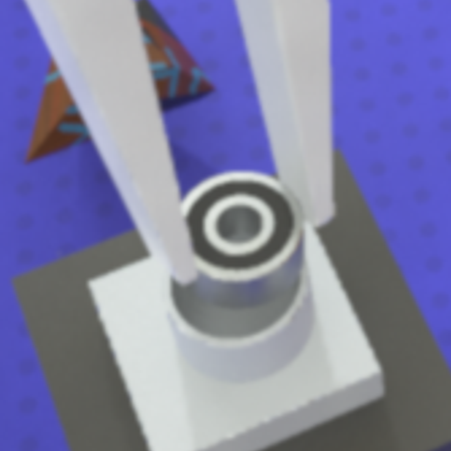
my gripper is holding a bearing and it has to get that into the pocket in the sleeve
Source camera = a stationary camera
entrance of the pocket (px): (235,279)
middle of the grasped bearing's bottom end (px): (241,254)
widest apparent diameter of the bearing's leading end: 128 px
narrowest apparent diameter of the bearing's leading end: 106 px
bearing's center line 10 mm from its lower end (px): (239,225)
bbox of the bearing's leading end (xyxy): [178, 201, 305, 308]
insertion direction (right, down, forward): [0.01, 0.64, 0.77]
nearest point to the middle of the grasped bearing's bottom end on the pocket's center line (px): (234,276)
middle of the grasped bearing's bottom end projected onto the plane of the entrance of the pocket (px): (242,257)
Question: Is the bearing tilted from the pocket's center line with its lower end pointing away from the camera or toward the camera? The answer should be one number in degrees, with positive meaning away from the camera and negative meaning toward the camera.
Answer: -4
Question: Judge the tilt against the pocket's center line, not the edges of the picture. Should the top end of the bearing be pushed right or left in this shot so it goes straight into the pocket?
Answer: Left.
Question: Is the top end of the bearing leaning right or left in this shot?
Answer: Right.
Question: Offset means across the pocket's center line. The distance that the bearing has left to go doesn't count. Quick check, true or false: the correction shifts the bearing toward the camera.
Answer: True
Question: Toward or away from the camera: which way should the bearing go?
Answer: Toward the camera
